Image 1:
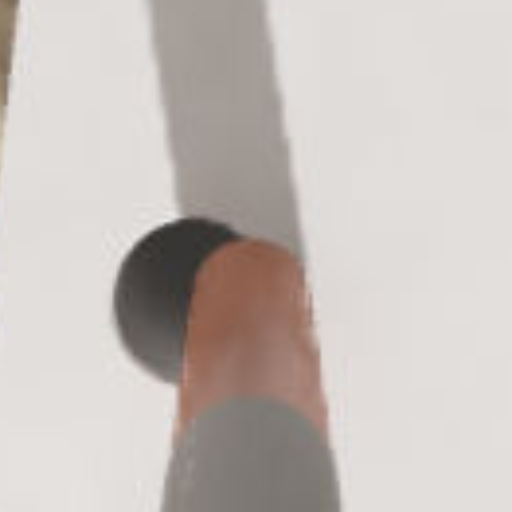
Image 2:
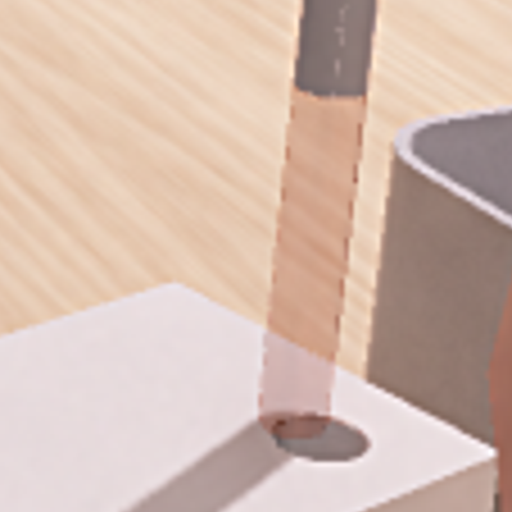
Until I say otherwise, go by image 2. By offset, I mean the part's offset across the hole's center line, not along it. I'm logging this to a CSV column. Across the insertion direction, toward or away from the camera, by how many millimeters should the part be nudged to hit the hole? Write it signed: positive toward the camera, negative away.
2.2
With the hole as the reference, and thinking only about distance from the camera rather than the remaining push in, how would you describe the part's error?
Further from the camera than the target
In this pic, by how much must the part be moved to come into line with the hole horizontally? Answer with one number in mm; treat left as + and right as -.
-3.5 mm
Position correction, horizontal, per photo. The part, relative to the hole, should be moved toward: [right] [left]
Right
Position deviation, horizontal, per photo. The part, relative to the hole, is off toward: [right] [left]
Left
